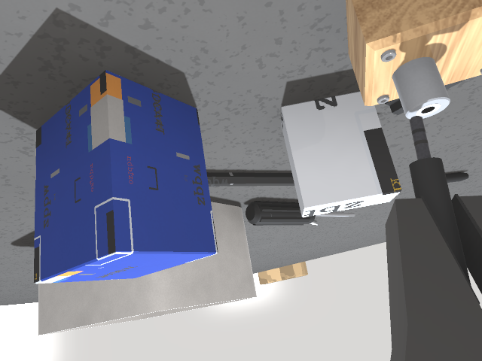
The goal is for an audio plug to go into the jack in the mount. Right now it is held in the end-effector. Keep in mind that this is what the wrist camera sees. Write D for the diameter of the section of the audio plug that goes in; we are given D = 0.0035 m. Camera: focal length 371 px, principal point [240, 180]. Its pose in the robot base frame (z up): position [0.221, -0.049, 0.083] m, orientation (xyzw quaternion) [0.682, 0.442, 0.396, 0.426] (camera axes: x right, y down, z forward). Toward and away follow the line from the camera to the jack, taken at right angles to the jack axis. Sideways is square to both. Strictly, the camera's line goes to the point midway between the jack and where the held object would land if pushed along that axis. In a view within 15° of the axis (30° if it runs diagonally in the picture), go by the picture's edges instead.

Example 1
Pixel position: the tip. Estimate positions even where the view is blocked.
[415, 117]

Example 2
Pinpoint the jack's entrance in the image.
[428, 109]

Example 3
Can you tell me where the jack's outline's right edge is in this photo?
[435, 107]

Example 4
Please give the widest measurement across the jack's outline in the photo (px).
15

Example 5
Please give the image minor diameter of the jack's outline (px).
5

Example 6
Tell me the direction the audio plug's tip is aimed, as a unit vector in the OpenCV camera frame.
[-0.04, -0.95, 0.32]

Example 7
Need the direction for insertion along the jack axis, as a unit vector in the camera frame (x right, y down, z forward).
[-0.16, -0.93, 0.32]

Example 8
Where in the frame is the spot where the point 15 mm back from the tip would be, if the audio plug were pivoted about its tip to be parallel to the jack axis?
[432, 165]

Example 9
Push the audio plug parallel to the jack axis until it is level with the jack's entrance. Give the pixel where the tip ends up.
[413, 111]

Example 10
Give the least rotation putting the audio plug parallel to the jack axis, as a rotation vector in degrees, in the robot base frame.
[-7, 2, 0]

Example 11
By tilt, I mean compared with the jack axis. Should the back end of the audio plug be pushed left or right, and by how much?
Right, 6°

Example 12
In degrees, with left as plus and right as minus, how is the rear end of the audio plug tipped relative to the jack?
+6°

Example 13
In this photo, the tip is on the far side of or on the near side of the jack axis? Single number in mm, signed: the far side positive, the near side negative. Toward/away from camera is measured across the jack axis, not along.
-3.0

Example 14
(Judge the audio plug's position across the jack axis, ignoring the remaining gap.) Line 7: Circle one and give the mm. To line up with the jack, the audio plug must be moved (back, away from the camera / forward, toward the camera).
Back, away from the camera, 3.0 mm

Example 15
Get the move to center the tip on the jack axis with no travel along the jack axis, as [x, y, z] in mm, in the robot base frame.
[1.9, 4.4, 0.0]

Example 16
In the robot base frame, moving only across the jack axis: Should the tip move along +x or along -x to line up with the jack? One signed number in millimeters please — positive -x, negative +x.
-1.9
